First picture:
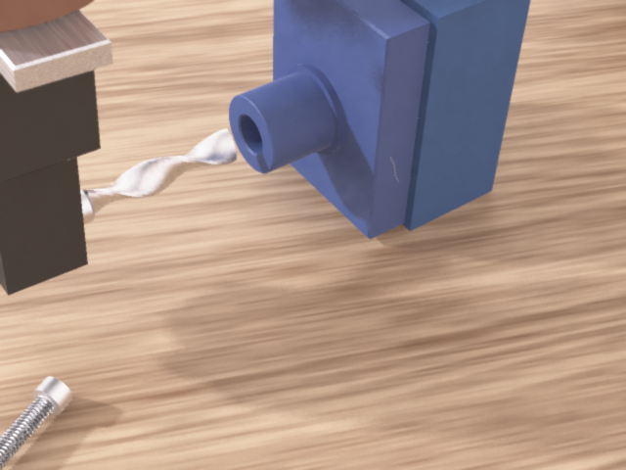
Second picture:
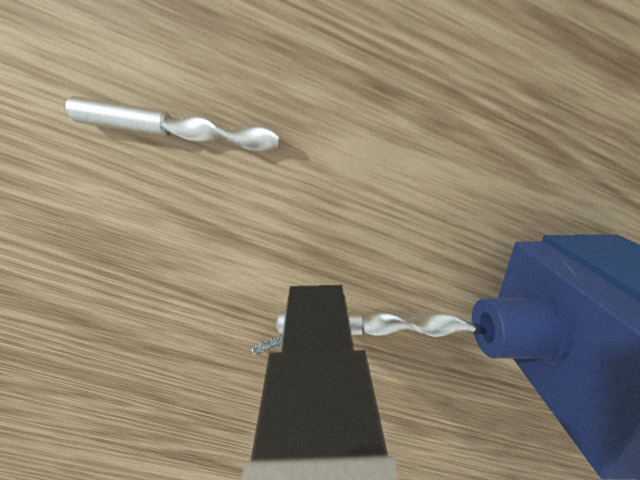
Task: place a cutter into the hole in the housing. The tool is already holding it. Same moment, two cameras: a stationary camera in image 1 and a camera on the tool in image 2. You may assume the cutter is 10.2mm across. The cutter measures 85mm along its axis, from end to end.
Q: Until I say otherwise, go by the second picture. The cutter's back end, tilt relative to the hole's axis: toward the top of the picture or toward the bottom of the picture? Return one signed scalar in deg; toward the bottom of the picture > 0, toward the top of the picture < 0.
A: -1
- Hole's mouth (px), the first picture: (250, 135)
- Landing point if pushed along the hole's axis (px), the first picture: (249, 137)
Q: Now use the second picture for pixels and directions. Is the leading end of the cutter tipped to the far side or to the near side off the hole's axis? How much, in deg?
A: 0°
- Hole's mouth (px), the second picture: (485, 327)
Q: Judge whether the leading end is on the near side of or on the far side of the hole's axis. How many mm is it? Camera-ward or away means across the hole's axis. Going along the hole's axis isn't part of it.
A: 0.4 mm to the far side
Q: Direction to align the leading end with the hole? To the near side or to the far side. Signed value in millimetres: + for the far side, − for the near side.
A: -0.4
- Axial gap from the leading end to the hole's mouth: 6.7 mm
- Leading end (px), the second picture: (469, 325)
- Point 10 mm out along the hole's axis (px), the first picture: (222, 146)
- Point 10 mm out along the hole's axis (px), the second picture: (462, 327)
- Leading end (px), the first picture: (231, 144)
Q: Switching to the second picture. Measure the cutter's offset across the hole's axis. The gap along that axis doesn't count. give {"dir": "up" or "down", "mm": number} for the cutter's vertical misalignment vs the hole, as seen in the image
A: {"dir": "up", "mm": 0.8}
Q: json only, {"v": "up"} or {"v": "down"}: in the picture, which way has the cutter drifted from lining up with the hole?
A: {"v": "up"}
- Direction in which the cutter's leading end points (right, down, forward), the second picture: [1.00, 0.01, -0.04]
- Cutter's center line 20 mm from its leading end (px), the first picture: (172, 168)
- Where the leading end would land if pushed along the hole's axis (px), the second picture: (485, 325)
